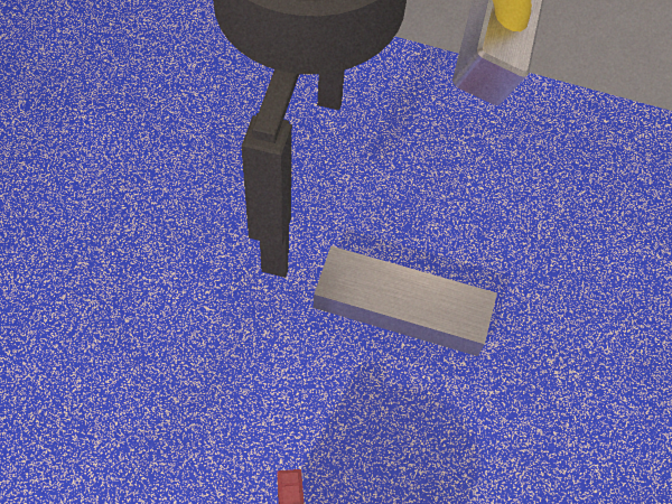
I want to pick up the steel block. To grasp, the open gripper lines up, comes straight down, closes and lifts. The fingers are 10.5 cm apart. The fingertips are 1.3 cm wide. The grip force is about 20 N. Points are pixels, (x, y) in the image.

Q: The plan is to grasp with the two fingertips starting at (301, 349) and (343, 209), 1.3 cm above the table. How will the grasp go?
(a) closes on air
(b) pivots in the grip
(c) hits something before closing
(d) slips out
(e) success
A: b
